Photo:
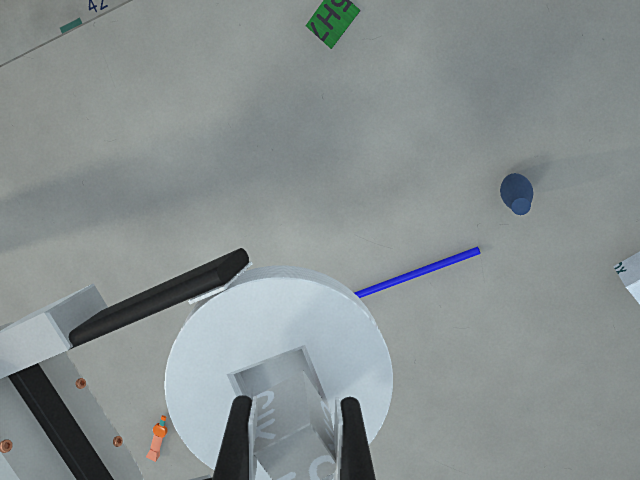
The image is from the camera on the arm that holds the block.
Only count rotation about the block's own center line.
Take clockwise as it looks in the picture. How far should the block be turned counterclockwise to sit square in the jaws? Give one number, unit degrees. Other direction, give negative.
-30.8

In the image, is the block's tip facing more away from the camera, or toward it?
away

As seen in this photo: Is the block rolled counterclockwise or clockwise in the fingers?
counterclockwise
